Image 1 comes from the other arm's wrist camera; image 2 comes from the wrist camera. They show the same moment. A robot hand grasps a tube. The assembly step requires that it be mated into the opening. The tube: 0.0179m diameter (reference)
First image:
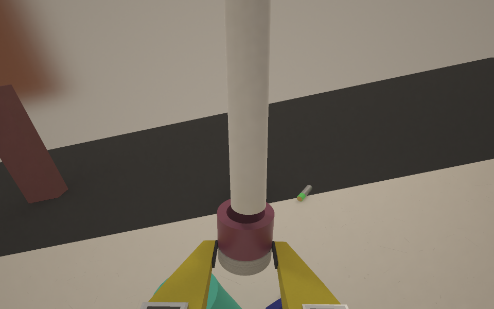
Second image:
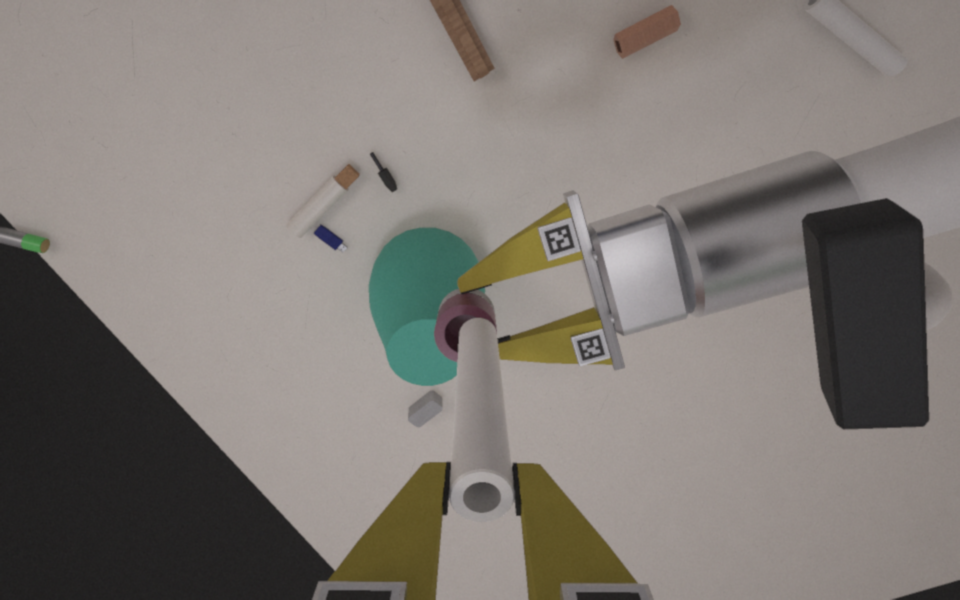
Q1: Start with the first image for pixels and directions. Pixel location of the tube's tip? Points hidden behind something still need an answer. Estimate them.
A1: [248, 204]
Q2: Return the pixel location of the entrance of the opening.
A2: [245, 211]
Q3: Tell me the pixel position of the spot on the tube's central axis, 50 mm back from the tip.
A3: [248, 106]
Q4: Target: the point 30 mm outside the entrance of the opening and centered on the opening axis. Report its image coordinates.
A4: [247, 161]
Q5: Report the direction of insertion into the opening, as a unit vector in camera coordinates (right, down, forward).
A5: [-0.03, 0.93, 0.37]
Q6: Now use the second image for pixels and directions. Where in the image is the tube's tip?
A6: [478, 335]
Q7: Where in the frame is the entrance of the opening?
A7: [465, 334]
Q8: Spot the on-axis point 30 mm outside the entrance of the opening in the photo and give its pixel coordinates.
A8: [463, 359]
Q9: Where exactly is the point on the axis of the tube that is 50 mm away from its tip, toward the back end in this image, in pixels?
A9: [479, 387]
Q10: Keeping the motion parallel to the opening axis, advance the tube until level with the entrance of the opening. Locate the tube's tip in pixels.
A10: [478, 328]
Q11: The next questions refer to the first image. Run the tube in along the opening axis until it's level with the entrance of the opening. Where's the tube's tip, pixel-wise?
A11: [247, 219]
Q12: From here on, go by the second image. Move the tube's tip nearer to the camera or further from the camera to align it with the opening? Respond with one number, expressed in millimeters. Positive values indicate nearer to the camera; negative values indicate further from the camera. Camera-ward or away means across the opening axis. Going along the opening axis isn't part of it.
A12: -3.5
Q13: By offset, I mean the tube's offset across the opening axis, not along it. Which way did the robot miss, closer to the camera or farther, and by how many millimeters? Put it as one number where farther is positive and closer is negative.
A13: -3.5 mm
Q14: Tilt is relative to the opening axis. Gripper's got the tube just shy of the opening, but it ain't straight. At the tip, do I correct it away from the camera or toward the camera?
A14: Away
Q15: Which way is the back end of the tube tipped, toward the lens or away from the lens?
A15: Away from the lens
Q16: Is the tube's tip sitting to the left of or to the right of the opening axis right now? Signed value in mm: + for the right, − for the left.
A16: 6.1
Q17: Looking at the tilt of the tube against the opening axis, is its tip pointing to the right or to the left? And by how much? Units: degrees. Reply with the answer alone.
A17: left, 1 degree
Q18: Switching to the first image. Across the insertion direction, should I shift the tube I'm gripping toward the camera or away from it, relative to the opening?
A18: I should shift it away from the camera.
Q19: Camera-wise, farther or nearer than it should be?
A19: Nearer
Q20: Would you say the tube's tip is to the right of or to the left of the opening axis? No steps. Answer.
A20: right
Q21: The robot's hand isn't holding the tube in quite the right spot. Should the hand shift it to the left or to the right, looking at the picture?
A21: It should shift it to the left.
